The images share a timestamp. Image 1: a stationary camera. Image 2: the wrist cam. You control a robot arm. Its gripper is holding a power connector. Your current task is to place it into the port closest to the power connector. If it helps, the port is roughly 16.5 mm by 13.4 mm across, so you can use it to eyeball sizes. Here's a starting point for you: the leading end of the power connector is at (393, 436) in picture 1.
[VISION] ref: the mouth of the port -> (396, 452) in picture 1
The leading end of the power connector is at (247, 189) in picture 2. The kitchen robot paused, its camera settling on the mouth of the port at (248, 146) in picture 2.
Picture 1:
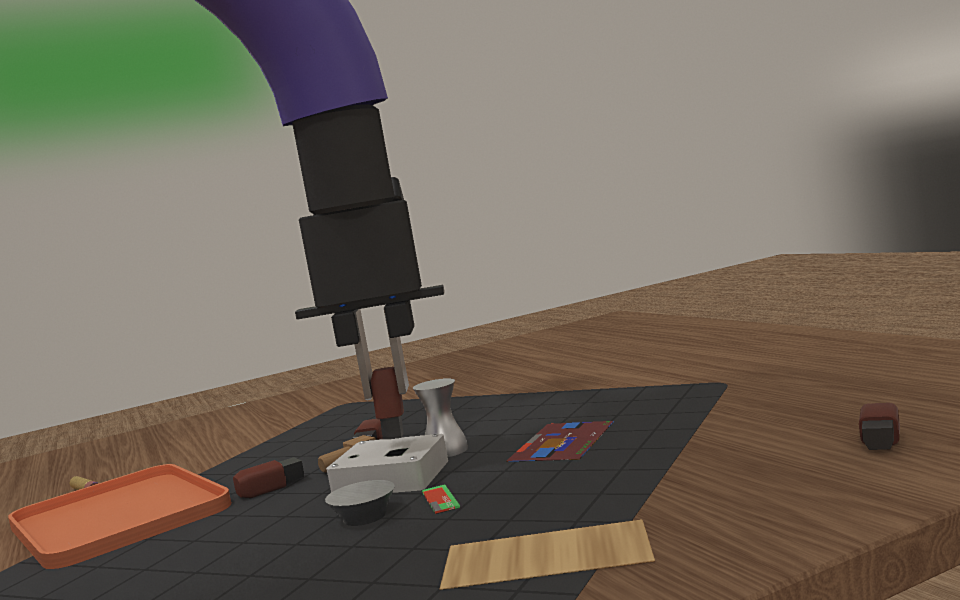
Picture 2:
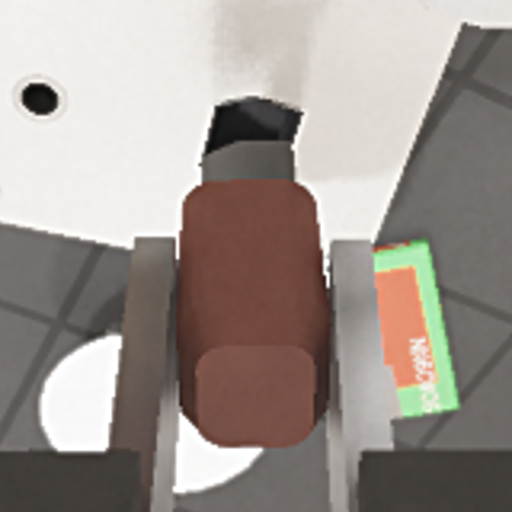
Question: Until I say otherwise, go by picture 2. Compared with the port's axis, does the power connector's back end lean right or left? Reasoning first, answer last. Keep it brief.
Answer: Tip at (247, 189)
30 mm back along its center line: (252, 308)
If it were straight, that would be at (244, 322)
The difference has a component of 7.1 px right
At about 7.7 px/mm, that's 7.1 / 7.7 = 0.9 mm
Its back end leans asin(0.9 / 30) = 2° that way, so its tip points left
Answer: right
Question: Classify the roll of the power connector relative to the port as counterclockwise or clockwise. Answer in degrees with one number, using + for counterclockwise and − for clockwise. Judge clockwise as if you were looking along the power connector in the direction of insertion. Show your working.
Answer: Across its tip, its midline runs from (203, 189) to (291, 188)
Matched to the port, that would run from (204, 179) to (290, 198)
So it's rolled about 15° counterclockwise
Answer: +15
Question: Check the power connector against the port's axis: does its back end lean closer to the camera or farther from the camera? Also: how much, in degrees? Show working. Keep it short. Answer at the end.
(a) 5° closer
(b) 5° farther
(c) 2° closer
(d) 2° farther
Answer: Tip at (247, 189)
30 mm back along its center line: (252, 308)
If it were straight, that would be at (244, 322)
The difference has a component of 14.0 px closer to the camera
At about 5.79 px/mm, that's 14.0 / 5.79 = 2.4 mm
Its back end leans asin(2.4 / 30) = 5° that way, so its tip points farther from the camera
Answer: a
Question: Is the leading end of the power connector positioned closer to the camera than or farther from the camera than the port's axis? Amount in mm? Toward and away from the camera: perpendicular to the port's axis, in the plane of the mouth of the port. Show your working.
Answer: Picture 2: tip at (247, 189), port at (248, 146)
Picture 1: tip at (393, 436), port at (396, 452)
Let g be the gap along the axis, d the offset away from picture 2's camera, and s the offset to the right in picture 2
s ≈ 0.0 mm
In picture 2 it looks 6.4 mm out along the axis: 0.55 g + 0.84 d = 6.4
In picture 1 it looks 11.0 mm out along the axis: 0.96 g - 0.26 d - 0.04 s = 11.0
Solving: g = 11.5 mm, d = 0.1 mm
Answer: 0.1 mm farther
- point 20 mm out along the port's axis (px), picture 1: (391, 425)
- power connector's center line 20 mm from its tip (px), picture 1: (389, 408)
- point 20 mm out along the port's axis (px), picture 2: (247, 223)
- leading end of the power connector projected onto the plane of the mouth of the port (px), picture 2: (248, 146)
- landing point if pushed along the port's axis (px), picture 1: (396, 452)
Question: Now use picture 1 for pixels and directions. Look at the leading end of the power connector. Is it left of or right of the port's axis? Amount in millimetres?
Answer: 0.1 mm left
